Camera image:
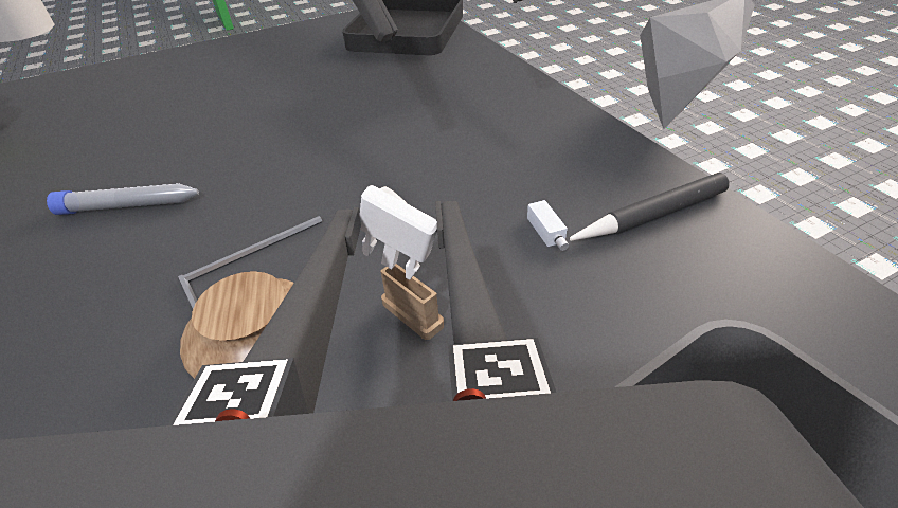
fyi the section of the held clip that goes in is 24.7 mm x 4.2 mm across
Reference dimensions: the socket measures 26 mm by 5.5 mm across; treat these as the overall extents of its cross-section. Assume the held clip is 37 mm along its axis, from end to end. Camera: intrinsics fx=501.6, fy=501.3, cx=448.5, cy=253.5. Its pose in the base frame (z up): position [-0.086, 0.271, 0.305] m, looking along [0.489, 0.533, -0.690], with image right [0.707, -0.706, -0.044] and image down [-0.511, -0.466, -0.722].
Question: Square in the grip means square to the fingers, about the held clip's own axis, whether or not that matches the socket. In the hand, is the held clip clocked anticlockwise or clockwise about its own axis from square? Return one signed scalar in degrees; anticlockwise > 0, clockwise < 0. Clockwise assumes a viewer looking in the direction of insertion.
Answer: -31
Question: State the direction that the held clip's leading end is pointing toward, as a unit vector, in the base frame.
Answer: [-0.02, 0.33, -0.94]
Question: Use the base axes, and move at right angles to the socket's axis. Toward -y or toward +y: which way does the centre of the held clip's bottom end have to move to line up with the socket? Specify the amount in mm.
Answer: 0 mm
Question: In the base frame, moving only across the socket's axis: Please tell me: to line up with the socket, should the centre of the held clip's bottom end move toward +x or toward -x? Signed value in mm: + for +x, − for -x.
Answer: 8
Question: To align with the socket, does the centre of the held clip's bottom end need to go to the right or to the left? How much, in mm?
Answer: right, 7 mm
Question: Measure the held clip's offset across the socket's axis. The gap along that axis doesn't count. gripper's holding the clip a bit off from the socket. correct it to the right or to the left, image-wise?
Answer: to the right
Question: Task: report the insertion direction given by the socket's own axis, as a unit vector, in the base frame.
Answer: [0.00, 0.00, -1.00]
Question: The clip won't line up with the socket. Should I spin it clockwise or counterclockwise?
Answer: Spin it 19° clockwise.
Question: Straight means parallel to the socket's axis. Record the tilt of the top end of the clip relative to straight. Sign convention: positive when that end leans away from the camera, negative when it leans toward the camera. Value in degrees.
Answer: -16°
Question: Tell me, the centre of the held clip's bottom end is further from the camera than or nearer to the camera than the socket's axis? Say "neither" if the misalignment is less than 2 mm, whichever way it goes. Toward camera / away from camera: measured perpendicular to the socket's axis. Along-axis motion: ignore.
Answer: nearer
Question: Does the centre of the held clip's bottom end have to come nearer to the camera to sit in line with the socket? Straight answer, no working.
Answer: no
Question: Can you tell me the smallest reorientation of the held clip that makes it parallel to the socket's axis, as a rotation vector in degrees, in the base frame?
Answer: [-19, -1, 0]
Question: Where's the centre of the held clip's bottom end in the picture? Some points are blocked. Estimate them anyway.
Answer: (388, 263)
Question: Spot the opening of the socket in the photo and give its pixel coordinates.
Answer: (407, 281)
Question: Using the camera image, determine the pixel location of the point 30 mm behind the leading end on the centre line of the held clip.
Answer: (398, 219)
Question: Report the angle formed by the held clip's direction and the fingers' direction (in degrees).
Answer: 61 degrees
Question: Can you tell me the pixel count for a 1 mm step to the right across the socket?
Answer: 2.3
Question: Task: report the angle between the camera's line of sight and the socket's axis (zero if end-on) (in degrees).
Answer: 44 degrees
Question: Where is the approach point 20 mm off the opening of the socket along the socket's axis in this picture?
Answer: (402, 248)
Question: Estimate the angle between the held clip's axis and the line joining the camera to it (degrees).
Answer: 32 degrees
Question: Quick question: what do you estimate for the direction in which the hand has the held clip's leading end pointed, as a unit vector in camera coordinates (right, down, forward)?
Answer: [-0.21, 0.54, 0.82]
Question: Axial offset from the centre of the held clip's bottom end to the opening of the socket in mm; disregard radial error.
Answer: 17 mm
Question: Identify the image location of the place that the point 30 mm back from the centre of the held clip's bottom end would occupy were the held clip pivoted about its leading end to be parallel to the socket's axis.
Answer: (378, 204)
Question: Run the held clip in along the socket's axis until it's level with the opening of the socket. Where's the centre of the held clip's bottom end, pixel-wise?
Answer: (394, 291)
